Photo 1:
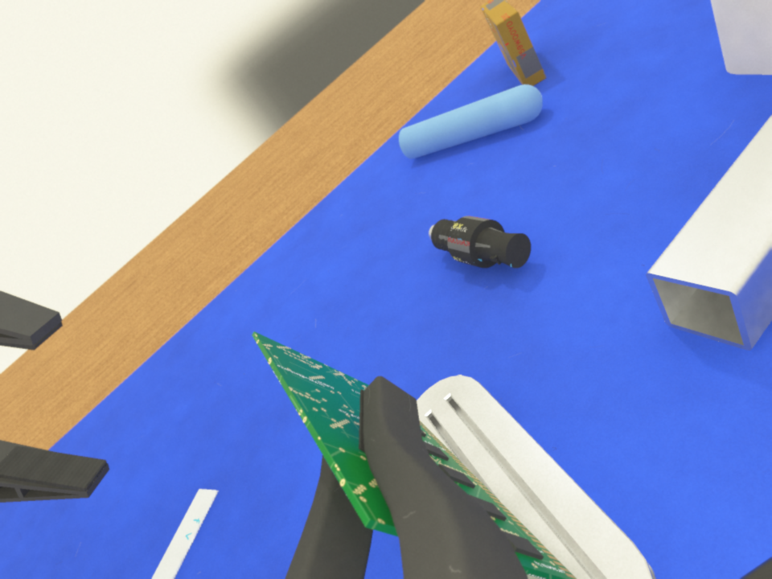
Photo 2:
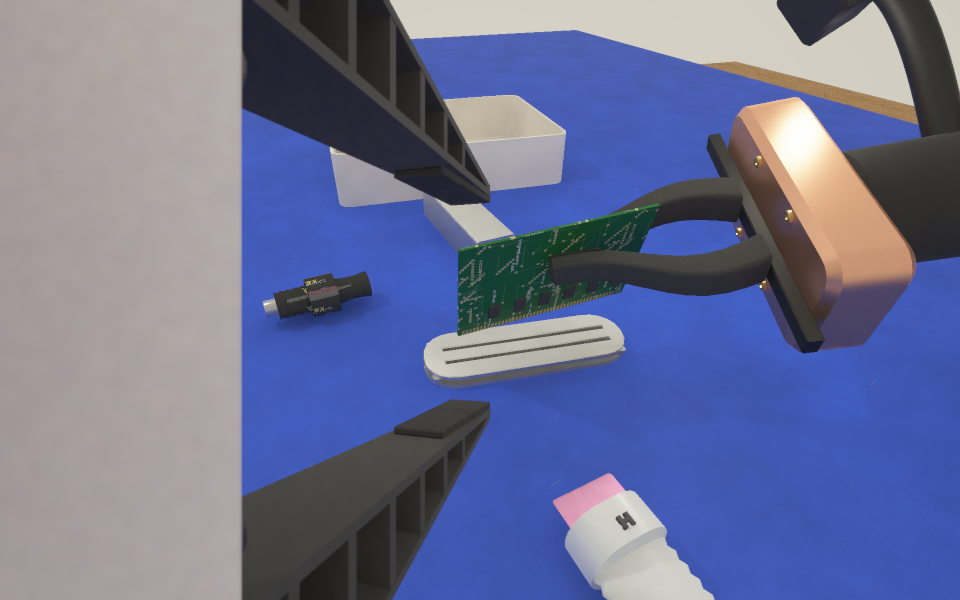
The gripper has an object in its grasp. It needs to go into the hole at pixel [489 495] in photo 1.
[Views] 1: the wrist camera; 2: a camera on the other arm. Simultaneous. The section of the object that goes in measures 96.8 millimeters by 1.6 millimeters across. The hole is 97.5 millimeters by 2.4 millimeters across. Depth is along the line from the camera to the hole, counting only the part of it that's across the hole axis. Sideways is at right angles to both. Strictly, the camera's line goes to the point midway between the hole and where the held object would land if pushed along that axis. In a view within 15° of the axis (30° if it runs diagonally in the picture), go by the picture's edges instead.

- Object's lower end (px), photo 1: [465, 470]
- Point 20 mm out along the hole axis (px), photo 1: [462, 467]
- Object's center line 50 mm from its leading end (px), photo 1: [339, 417]
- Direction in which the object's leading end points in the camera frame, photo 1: [0.75, 0.44, 0.50]
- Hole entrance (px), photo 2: [530, 349]
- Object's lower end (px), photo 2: [542, 312]
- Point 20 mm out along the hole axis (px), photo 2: [532, 322]
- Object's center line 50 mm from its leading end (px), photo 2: [558, 249]
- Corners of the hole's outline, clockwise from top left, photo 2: [448, 360], [606, 336], [608, 339], [449, 363]
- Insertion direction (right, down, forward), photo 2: [0.00, 0.81, 0.59]
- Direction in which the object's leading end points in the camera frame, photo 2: [-0.04, 0.60, 0.80]
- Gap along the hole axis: 25.1 mm
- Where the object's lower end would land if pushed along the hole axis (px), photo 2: [539, 347]
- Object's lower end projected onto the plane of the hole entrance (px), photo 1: [499, 505]
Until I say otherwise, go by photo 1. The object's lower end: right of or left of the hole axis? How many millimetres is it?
Right, 0.2 mm
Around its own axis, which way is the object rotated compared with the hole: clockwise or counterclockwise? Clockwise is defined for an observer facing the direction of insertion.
Counterclockwise
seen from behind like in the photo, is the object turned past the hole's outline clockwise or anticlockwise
anticlockwise
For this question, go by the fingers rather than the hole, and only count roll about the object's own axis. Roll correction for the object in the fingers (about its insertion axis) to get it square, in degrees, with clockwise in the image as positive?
19°
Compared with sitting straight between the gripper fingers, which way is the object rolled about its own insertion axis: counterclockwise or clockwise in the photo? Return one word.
counterclockwise
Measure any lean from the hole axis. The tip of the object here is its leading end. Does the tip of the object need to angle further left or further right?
Further left
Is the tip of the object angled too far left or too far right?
Too far right
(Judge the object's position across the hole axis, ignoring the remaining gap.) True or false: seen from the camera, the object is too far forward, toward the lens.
True
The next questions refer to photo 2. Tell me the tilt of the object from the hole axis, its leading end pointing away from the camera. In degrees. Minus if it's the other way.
17
